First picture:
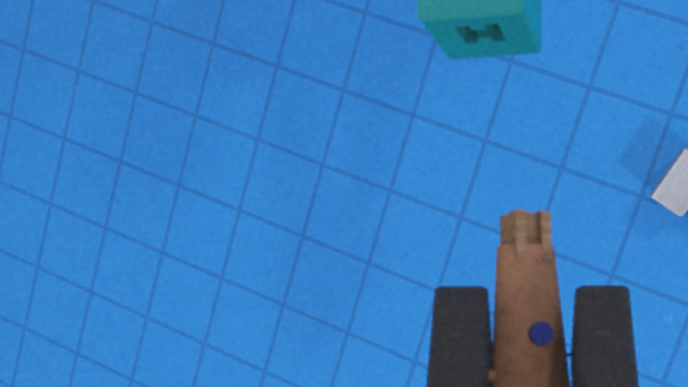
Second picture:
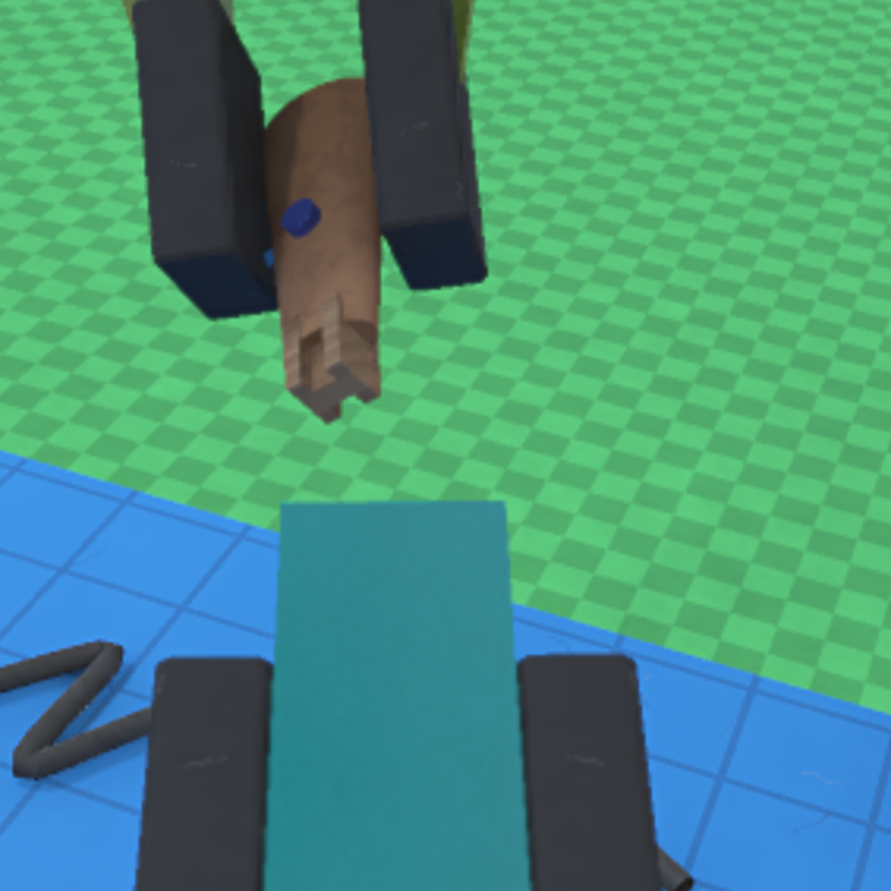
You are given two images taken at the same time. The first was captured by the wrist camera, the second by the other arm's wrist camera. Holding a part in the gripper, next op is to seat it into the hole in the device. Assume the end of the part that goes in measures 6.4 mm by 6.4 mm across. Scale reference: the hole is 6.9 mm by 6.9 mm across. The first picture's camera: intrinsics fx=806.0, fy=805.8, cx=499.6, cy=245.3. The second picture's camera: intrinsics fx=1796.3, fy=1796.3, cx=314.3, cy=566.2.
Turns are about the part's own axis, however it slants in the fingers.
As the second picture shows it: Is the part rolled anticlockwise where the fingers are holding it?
Yes

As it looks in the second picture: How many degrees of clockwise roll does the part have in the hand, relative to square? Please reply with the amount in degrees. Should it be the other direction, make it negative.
-26

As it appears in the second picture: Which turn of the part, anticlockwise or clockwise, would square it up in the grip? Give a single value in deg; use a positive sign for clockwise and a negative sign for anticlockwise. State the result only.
26

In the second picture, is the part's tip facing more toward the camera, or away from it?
Toward

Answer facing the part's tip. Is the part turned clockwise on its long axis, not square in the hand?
No
